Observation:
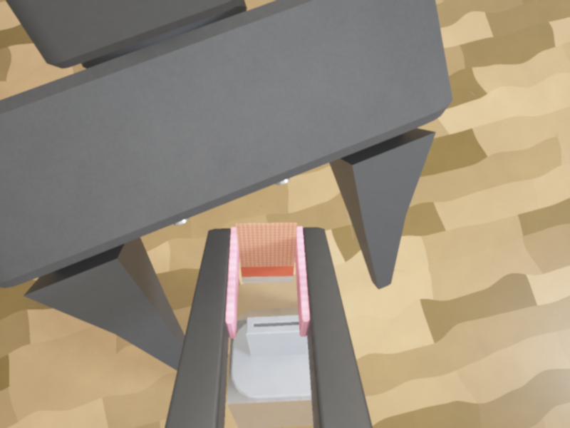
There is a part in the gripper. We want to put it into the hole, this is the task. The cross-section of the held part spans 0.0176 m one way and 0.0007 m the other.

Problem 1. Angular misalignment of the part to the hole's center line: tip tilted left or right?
left
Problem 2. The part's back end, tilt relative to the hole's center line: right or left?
right
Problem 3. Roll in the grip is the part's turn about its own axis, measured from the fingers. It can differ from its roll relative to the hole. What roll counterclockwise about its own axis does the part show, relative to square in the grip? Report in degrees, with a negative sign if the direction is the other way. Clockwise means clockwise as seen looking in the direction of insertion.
0.0
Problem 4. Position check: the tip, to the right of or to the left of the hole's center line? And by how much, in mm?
1.7 mm left
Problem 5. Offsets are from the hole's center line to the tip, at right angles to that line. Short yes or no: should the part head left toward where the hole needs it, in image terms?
No
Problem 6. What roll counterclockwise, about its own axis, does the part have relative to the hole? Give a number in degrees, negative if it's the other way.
0.0
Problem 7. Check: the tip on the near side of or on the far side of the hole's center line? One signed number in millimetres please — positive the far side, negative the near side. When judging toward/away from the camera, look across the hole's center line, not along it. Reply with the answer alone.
2.2
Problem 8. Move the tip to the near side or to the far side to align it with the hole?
near side
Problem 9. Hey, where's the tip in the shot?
(267, 281)
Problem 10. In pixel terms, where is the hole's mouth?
(276, 323)
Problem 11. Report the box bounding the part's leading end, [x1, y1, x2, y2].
[242, 280, 292, 283]
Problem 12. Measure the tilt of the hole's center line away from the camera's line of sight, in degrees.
25.5
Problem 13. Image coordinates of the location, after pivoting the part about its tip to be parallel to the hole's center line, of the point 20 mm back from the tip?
(263, 247)
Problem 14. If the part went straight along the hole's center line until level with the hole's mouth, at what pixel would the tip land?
(271, 319)
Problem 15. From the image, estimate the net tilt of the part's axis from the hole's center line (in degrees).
2.7
